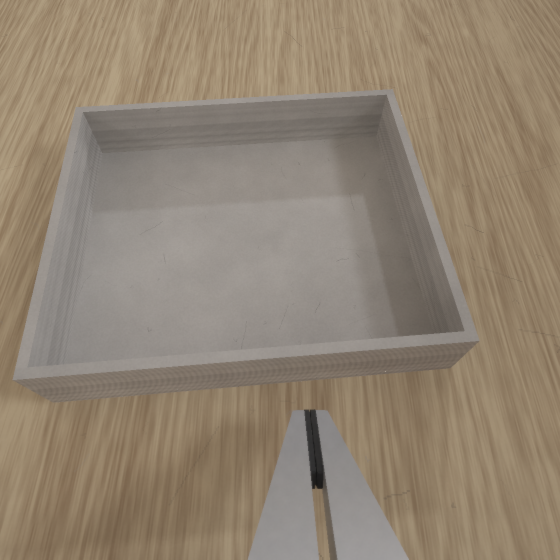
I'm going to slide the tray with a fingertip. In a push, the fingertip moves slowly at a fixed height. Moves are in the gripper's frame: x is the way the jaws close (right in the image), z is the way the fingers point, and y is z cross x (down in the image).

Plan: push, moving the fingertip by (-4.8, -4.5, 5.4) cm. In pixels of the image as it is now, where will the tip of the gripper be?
(186, 243)

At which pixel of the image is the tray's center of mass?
(246, 233)

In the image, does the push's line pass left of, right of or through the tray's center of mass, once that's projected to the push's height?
Left of it

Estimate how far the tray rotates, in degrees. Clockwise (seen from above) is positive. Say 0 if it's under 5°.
20

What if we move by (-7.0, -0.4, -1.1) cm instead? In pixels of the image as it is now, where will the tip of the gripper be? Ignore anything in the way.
(84, 430)

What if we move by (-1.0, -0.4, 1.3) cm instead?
(280, 384)

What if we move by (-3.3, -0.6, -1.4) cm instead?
(203, 429)

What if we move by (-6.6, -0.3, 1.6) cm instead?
(126, 382)
